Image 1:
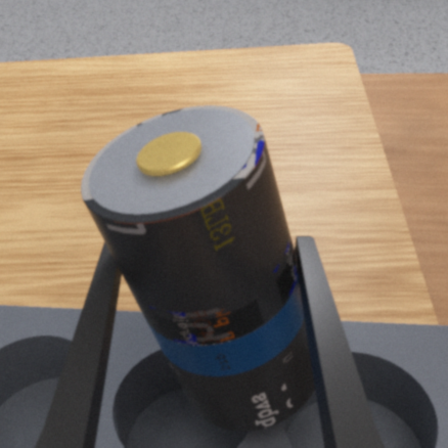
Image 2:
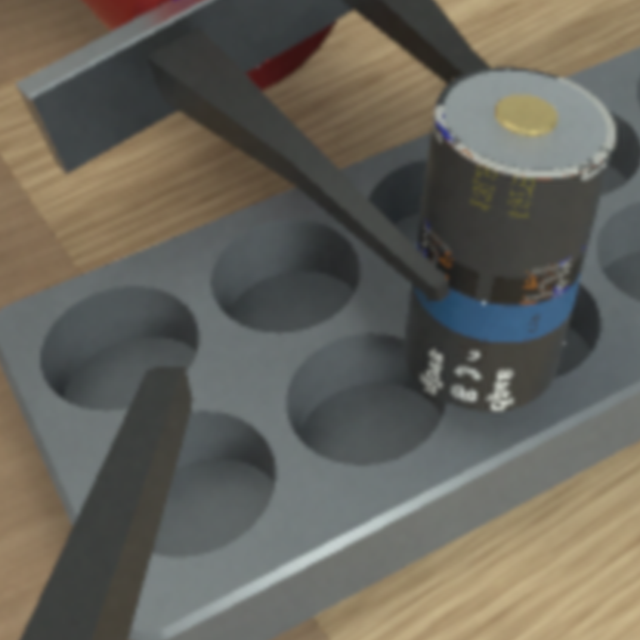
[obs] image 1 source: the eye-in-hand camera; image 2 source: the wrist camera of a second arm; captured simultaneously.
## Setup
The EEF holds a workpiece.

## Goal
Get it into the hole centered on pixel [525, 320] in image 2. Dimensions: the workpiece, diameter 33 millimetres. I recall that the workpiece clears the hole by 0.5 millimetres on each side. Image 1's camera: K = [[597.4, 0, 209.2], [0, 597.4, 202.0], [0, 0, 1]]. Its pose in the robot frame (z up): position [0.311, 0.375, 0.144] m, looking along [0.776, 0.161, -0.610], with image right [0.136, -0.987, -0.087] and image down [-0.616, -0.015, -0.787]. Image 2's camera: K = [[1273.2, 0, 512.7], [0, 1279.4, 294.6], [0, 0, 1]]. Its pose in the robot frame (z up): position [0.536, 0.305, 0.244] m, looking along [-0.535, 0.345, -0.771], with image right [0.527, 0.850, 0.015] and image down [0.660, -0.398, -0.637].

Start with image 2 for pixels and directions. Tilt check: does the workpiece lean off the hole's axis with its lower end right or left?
left
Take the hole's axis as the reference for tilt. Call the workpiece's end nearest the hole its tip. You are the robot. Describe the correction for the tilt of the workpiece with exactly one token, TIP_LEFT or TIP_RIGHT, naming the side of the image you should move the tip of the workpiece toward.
TIP_RIGHT
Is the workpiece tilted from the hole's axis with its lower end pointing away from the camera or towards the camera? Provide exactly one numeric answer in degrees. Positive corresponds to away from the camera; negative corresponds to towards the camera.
-7
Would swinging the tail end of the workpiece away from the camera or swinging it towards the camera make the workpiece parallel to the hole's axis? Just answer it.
towards
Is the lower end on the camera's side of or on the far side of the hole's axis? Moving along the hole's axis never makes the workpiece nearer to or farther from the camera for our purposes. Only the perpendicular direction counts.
camera's side
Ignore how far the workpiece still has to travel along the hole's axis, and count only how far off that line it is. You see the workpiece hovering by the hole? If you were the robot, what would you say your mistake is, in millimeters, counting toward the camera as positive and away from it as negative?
+13.8 mm
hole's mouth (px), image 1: (184, 401)
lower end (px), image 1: (251, 366)
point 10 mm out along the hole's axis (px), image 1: (179, 375)
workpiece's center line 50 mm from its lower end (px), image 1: (188, 204)
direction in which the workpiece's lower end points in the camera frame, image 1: [0.27, 0.75, 0.60]
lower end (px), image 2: (480, 353)
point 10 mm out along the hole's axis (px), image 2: (526, 291)
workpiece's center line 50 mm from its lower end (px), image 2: (516, 166)
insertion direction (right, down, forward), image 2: [-0.01, 0.64, 0.77]
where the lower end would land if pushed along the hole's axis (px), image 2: (480, 370)
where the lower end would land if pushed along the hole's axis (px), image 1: (252, 381)
